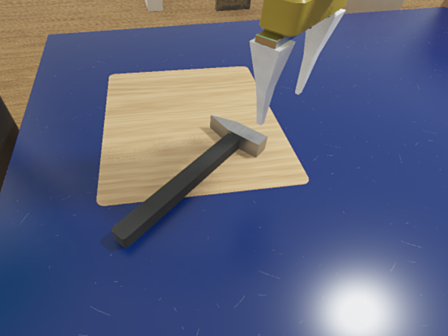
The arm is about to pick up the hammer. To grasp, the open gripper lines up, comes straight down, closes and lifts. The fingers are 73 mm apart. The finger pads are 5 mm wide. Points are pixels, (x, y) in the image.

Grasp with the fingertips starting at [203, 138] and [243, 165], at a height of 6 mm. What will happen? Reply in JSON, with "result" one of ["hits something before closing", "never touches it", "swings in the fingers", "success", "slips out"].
{"result": "success"}
